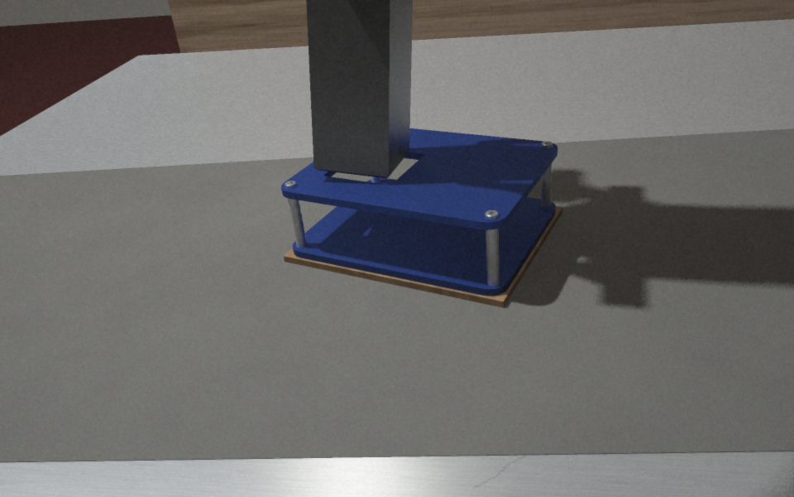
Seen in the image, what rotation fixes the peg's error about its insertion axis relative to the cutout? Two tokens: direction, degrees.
clockwise 11
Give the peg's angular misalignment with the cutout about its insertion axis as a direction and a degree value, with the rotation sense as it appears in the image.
anticlockwise 11 deg
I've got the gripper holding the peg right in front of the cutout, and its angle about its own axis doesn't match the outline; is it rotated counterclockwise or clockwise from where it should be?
It's rotated 11° counterclockwise from where it should be.
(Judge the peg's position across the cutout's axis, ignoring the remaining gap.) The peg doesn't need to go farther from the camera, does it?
Yes, it does.
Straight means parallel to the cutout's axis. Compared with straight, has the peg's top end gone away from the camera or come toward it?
Away
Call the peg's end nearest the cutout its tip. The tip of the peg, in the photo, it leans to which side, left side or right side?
left
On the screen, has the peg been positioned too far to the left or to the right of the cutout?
It has been positioned too far to the left.
